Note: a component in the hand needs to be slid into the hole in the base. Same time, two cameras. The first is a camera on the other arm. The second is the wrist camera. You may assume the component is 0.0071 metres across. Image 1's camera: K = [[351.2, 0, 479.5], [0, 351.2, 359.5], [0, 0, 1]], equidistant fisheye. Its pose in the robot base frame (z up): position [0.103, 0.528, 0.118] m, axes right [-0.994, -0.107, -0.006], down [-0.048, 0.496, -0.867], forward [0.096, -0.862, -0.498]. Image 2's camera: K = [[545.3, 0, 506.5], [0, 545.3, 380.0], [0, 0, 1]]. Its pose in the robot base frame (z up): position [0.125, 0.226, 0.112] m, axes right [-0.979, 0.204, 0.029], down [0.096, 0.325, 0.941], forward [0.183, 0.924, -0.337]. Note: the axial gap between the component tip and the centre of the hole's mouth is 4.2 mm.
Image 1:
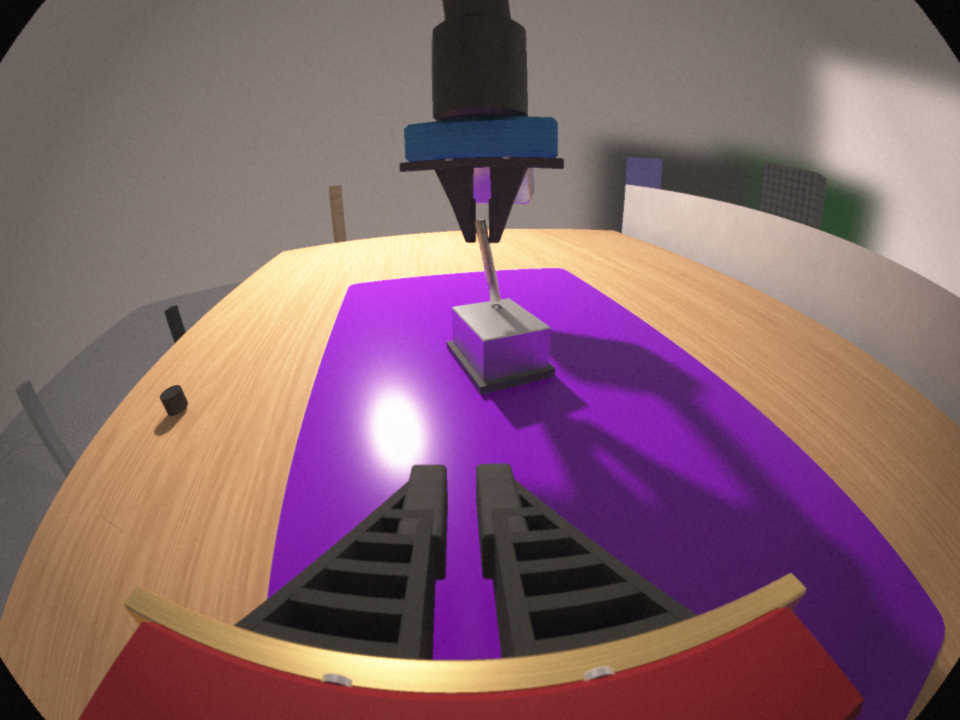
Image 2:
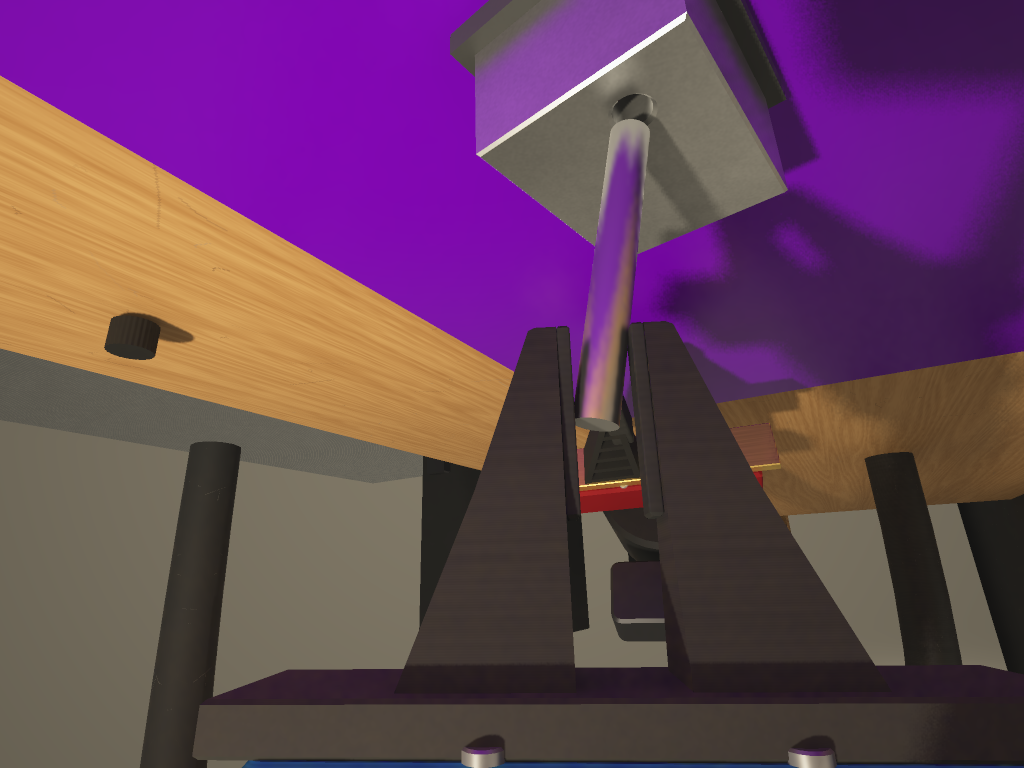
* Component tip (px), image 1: (495,300)
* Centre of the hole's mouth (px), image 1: (497,306)
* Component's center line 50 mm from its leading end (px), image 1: (481,227)
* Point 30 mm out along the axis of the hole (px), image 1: (497,263)
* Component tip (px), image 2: (629,134)
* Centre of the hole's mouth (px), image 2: (632,113)
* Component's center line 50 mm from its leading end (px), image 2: (598,394)
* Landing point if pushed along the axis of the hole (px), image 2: (627,116)
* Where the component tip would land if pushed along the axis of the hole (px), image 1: (495,306)
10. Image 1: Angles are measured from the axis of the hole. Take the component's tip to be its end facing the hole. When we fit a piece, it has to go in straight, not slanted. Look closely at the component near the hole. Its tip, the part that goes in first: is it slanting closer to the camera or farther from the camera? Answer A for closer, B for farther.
A
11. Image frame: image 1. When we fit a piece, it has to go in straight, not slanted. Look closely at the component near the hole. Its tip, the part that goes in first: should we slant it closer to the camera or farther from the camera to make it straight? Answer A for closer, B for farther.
B
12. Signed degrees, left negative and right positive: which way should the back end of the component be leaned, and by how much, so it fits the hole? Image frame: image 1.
+11.1°
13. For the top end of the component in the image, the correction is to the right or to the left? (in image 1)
right
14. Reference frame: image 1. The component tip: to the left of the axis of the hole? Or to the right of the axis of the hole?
Left
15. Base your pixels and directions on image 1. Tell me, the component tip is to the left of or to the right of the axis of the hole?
Left
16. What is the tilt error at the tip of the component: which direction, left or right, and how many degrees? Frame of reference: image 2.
Right, 10.9°
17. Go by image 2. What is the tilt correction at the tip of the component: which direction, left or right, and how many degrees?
Left, 10.9°
